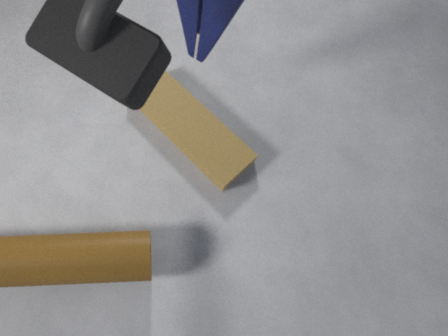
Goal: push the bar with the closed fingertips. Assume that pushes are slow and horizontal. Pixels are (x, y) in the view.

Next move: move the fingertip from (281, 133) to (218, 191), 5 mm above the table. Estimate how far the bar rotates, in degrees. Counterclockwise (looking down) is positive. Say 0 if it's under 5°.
-32
